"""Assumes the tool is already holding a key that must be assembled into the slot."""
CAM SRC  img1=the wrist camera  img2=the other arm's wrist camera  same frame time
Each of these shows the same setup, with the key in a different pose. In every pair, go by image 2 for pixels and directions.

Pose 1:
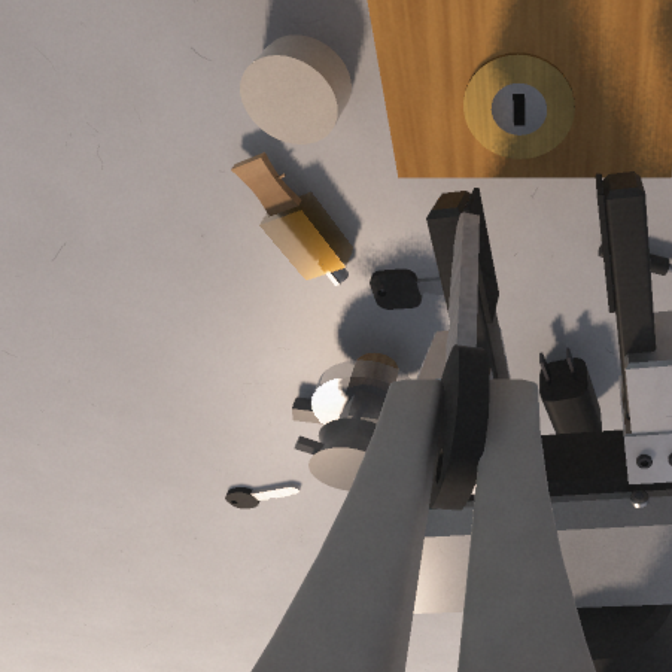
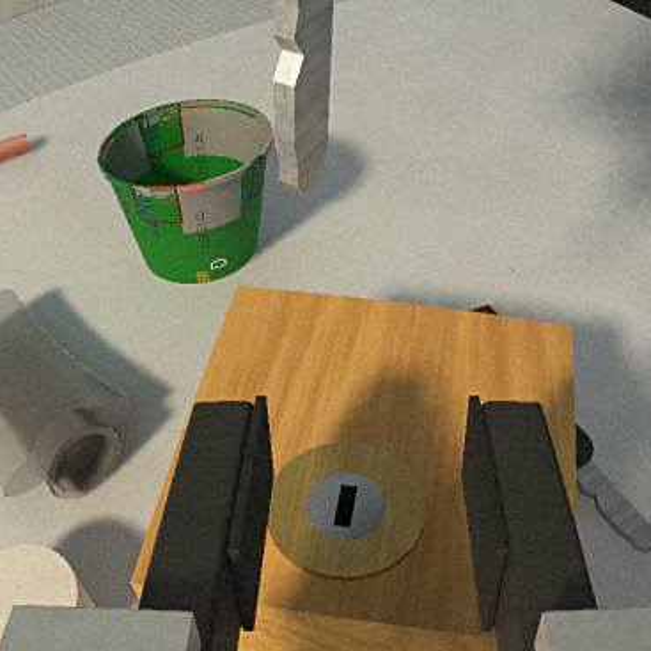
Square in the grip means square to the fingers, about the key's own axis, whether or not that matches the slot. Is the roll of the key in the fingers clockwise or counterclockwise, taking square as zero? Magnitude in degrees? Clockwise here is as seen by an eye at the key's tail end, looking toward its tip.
Clockwise, 18°
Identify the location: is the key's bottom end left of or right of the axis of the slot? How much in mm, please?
Left, 5.4 mm
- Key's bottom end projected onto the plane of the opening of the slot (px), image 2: (315, 465)

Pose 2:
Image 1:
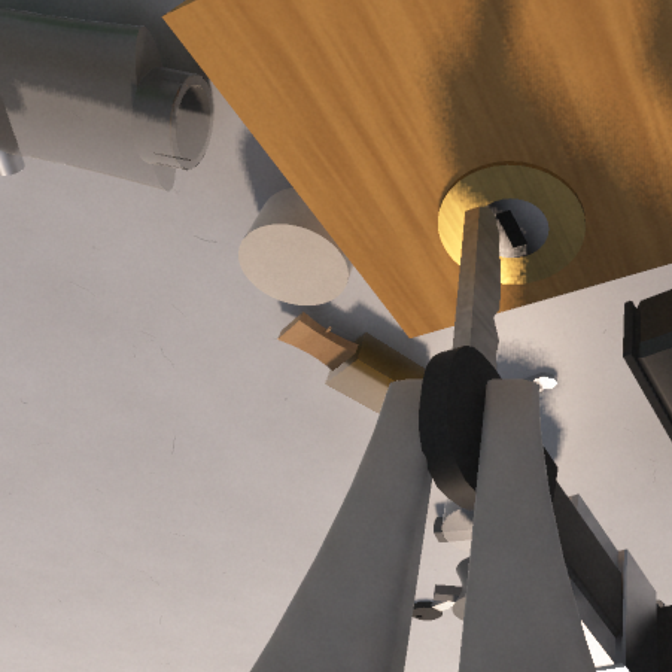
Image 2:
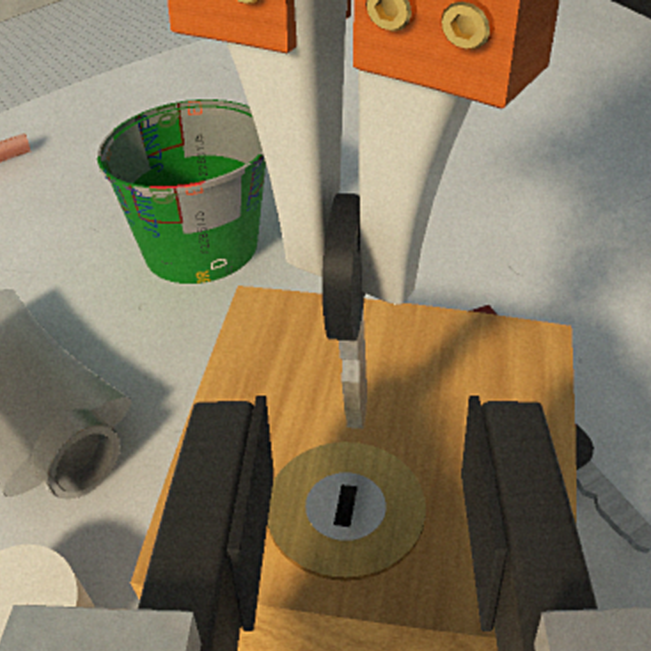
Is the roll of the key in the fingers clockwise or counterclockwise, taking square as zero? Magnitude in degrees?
Counterclockwise, 23°
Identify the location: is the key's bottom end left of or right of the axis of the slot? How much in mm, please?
Right, 2.0 mm
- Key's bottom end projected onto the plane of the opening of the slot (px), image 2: (356, 454)

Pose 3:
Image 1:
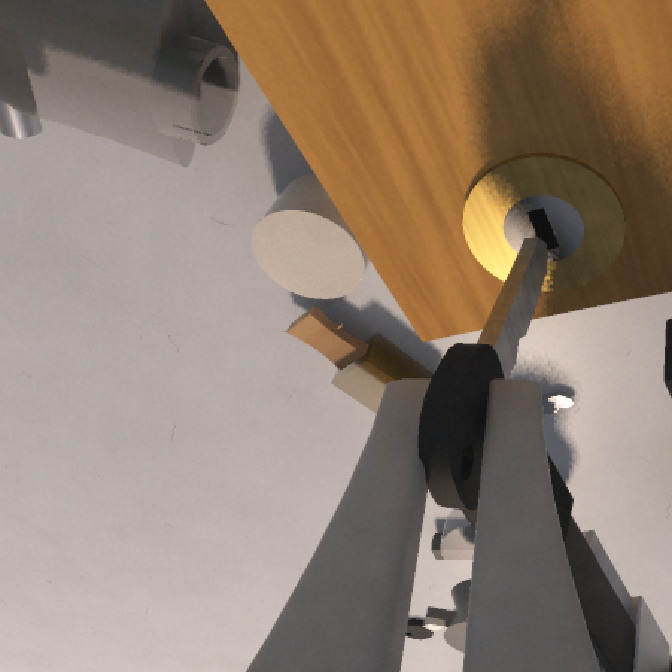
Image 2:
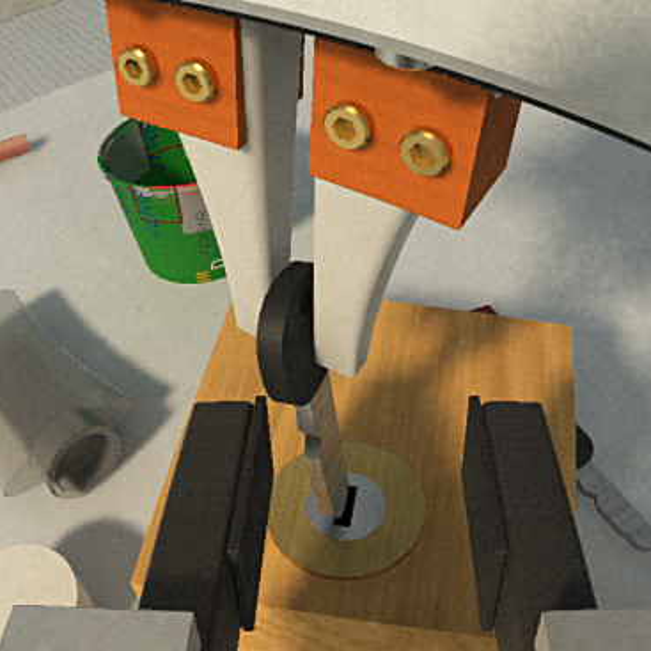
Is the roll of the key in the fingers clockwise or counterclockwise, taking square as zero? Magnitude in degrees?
Counterclockwise, 9°
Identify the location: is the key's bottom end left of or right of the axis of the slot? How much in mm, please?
Left, 1.8 mm
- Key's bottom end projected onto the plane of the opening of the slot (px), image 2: (335, 516)

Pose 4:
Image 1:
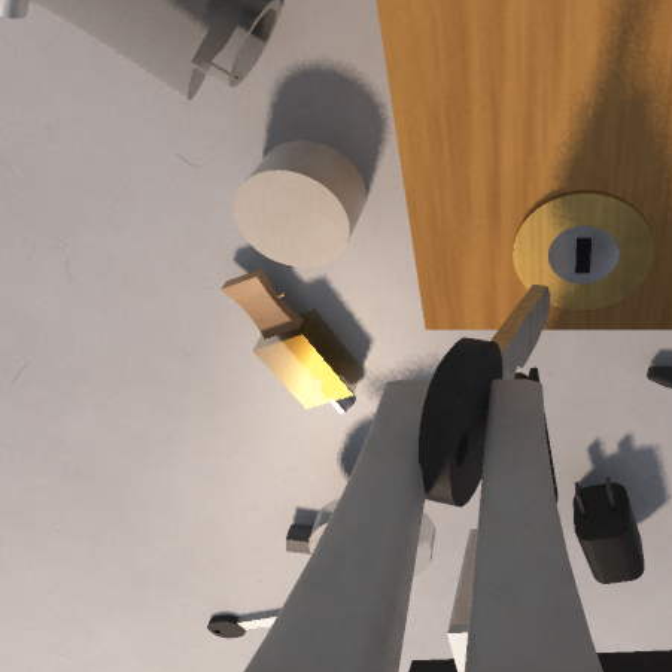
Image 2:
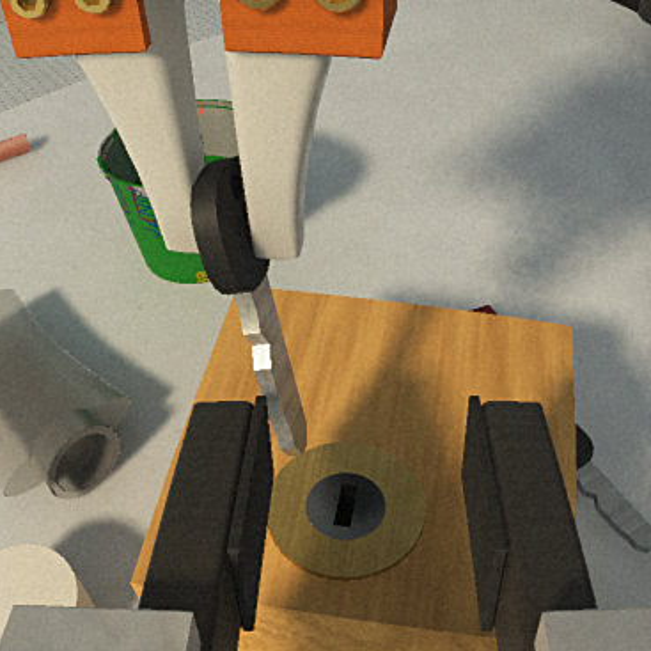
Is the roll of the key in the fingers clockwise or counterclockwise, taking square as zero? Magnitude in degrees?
Clockwise, 2°
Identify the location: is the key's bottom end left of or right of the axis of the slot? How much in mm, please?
Left, 7.9 mm
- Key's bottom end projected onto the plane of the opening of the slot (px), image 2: (301, 499)

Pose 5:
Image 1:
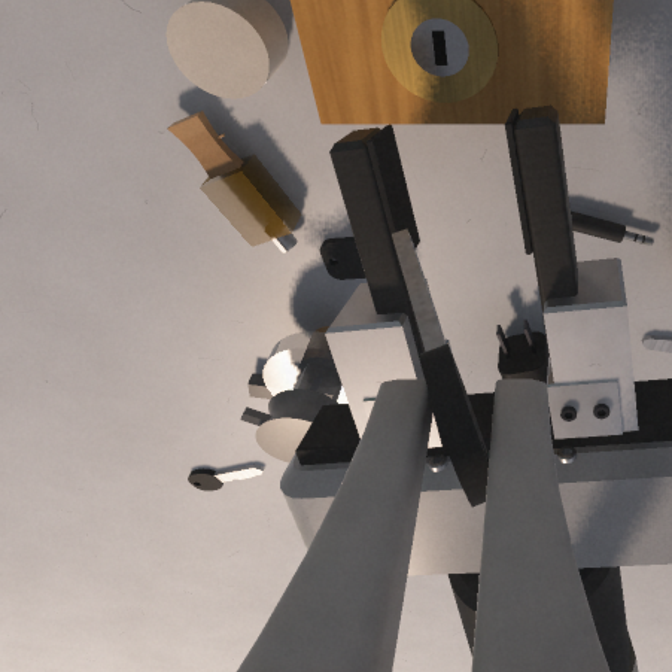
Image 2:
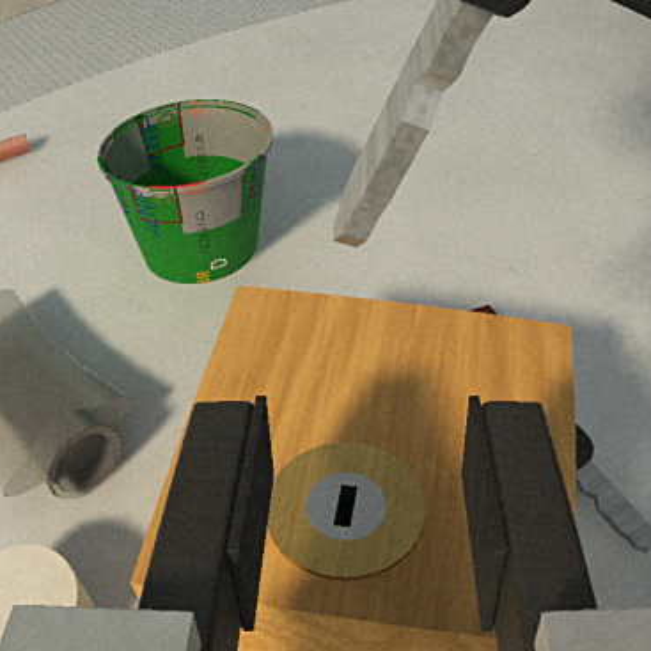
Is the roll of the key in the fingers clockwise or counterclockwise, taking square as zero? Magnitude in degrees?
Counterclockwise, 8°
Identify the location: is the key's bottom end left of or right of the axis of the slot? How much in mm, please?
0.0 mm
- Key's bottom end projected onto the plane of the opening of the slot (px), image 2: (345, 551)
